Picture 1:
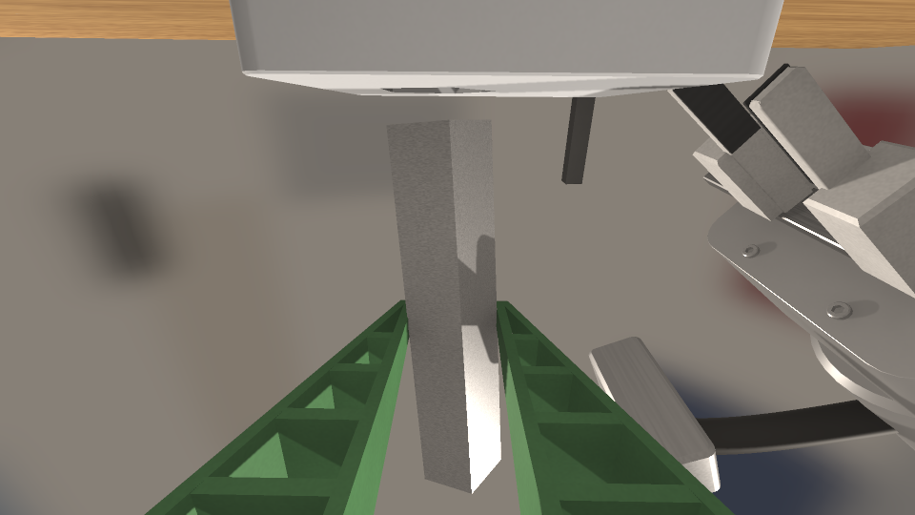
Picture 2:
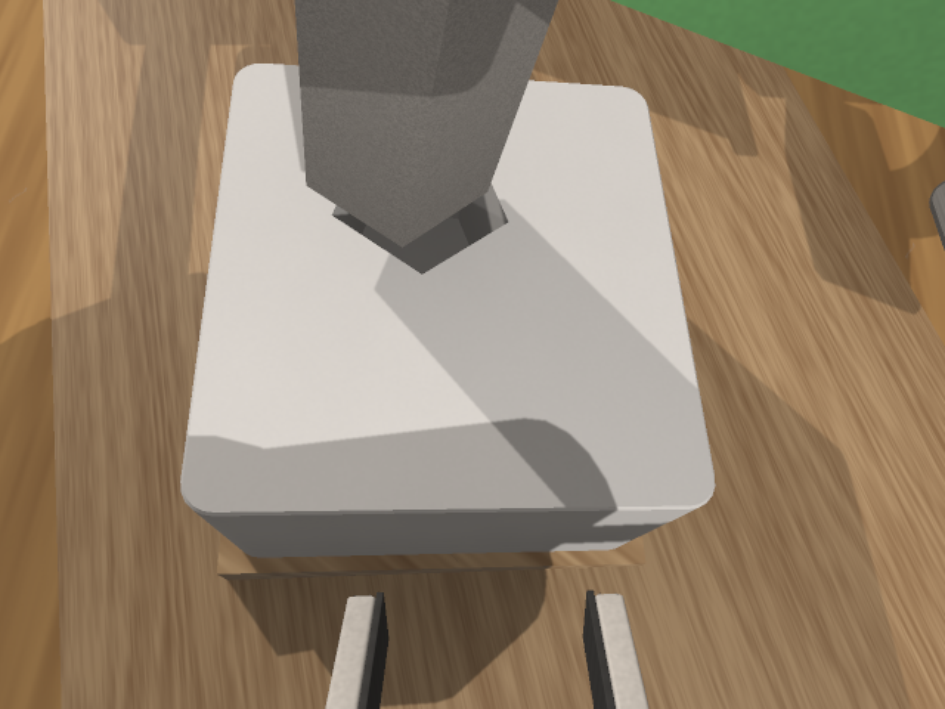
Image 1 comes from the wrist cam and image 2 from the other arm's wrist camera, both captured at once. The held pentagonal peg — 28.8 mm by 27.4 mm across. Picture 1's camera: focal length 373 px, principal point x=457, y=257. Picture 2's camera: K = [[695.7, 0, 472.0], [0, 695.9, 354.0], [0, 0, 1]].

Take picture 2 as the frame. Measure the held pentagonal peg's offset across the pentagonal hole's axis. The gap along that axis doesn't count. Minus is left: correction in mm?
4.2 mm
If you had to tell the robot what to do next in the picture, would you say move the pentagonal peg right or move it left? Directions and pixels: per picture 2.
I'd say move it right.
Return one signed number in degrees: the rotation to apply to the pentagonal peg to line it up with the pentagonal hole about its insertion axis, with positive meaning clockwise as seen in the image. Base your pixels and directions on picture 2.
3
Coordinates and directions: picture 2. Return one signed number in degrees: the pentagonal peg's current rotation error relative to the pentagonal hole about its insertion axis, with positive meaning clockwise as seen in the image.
-3
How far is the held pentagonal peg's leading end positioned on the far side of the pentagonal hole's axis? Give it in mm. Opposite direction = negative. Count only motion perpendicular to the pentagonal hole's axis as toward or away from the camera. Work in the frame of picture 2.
-0.3
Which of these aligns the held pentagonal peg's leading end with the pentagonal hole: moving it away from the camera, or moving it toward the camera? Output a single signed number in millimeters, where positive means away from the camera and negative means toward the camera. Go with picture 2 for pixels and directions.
0.3
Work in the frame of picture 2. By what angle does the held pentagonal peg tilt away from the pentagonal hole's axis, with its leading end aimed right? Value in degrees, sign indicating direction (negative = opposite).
-4
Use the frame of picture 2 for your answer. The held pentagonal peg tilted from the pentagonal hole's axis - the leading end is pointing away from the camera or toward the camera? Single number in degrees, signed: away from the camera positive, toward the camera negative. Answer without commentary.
4
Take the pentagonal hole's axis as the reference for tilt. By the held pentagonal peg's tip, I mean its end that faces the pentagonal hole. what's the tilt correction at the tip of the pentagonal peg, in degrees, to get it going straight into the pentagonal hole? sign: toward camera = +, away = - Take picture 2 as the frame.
+4°
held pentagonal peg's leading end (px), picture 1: x=437, y=123
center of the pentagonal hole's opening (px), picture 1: x=435, y=90
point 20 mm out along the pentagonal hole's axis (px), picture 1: x=436, y=168
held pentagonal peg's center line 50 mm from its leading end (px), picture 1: x=448, y=289
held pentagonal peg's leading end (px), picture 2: x=397, y=163
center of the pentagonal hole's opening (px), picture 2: x=421, y=195
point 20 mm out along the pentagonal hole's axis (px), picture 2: x=428, y=111
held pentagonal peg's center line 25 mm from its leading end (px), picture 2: x=414, y=48
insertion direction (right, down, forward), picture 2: [-0.12, 0.40, 0.91]
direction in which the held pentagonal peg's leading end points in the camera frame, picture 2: [-0.19, 0.34, 0.92]
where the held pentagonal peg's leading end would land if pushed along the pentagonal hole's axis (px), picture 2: x=396, y=194
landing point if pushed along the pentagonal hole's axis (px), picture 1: x=436, y=91
